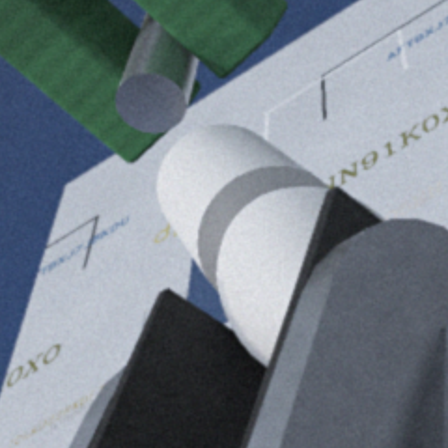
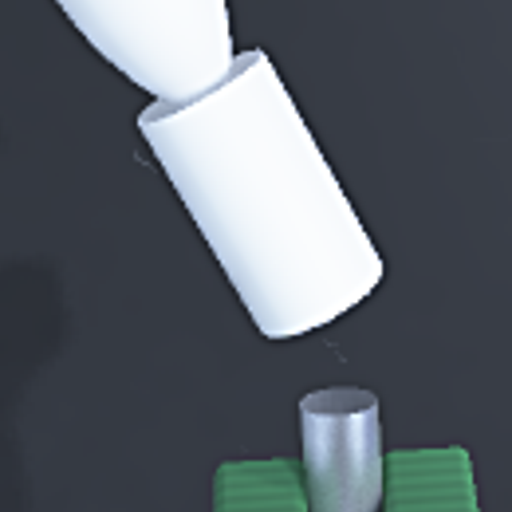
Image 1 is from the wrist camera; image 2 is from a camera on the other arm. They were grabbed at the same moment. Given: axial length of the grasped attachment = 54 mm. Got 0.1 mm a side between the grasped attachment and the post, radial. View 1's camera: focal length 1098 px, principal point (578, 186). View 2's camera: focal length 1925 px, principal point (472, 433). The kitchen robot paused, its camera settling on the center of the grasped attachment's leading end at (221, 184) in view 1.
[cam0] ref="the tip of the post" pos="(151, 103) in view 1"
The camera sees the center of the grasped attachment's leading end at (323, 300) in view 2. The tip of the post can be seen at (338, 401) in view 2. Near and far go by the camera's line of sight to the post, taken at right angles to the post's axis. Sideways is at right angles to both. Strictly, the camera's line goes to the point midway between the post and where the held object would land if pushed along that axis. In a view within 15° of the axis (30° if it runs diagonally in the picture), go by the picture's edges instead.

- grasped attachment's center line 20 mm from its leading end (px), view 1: (263, 227)
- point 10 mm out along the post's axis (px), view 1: (137, 147)
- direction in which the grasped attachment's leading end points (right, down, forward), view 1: [-0.48, -0.21, 0.85]
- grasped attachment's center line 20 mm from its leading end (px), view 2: (222, 125)
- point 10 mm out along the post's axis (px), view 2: (332, 302)
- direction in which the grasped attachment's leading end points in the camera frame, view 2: [0.45, 0.81, 0.38]
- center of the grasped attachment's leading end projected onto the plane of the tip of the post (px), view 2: (327, 366)
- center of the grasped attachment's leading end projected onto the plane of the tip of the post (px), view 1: (227, 152)
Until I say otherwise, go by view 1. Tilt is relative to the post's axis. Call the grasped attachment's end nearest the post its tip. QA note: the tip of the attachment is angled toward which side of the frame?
Left
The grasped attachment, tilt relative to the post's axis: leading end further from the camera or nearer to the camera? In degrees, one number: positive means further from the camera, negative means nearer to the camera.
22
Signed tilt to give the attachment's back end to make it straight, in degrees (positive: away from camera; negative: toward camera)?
+22°
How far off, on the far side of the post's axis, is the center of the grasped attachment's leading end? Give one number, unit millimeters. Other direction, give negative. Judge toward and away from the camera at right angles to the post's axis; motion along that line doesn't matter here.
4
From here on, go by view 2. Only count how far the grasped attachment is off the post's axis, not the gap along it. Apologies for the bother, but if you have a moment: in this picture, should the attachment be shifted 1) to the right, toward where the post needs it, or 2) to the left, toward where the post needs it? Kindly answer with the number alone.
1
